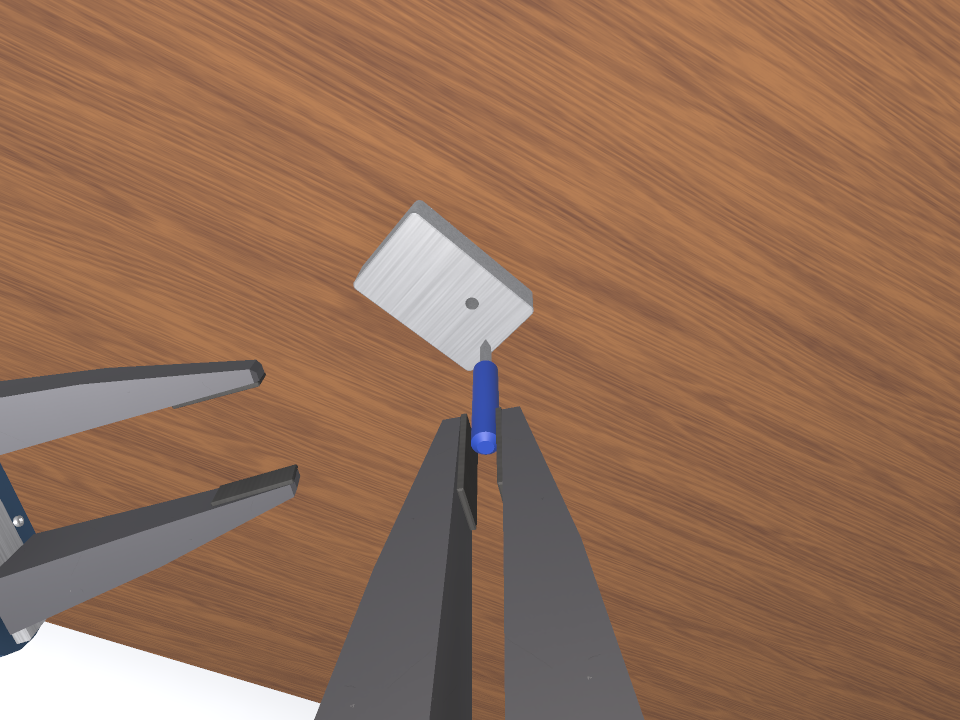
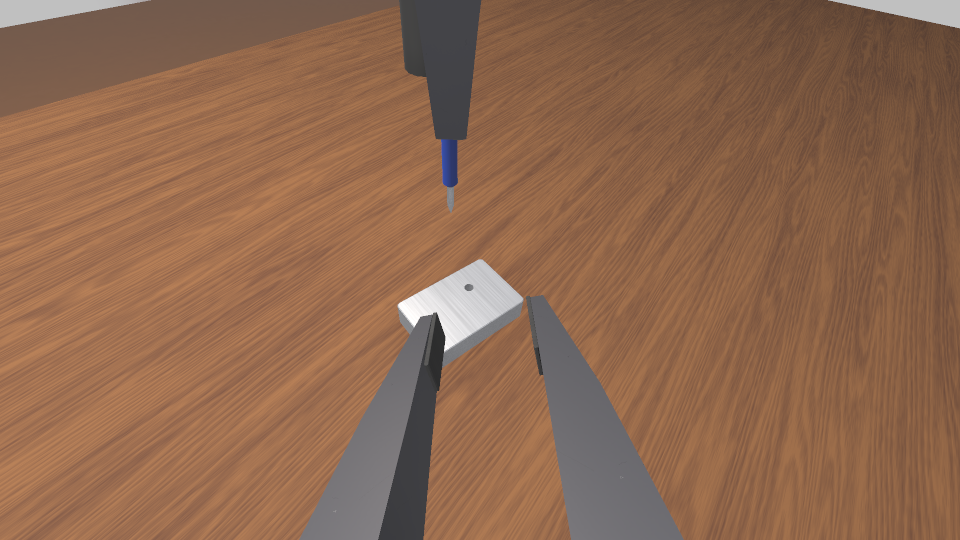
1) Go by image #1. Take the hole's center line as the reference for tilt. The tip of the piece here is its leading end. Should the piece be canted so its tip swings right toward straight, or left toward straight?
Right
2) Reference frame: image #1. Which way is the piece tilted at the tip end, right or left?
Left
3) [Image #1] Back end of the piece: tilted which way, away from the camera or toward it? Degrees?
Toward the camera, 2°
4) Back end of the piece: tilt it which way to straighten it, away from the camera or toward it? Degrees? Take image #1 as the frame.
Away from the camera, 2°
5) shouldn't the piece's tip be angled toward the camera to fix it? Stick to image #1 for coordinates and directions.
yes
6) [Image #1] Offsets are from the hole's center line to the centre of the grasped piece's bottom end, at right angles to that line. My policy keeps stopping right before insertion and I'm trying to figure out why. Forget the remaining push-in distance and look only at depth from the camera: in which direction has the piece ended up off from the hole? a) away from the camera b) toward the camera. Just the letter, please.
b
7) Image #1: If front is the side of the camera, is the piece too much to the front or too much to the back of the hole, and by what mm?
Too much to the front, 18 mm.
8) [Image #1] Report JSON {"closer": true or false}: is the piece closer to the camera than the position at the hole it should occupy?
{"closer": true}
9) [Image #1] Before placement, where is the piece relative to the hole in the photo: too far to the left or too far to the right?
It's too far to the right.
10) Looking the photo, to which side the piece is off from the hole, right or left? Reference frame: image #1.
Right
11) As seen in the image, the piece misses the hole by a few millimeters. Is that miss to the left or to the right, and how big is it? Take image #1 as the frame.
To the right, 8 mm
